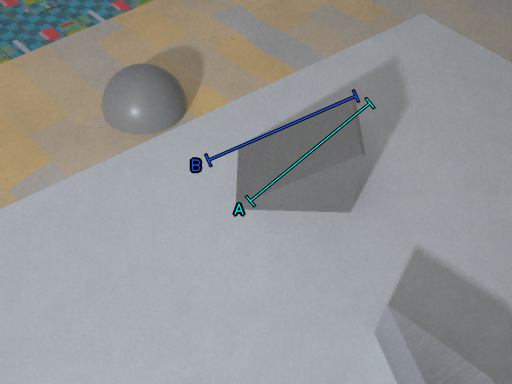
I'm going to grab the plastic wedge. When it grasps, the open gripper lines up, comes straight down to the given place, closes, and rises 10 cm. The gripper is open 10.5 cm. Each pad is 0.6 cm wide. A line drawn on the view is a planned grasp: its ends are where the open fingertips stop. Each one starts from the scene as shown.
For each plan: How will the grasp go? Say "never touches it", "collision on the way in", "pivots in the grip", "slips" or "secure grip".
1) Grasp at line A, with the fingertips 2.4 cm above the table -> slips
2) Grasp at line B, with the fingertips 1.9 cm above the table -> slips
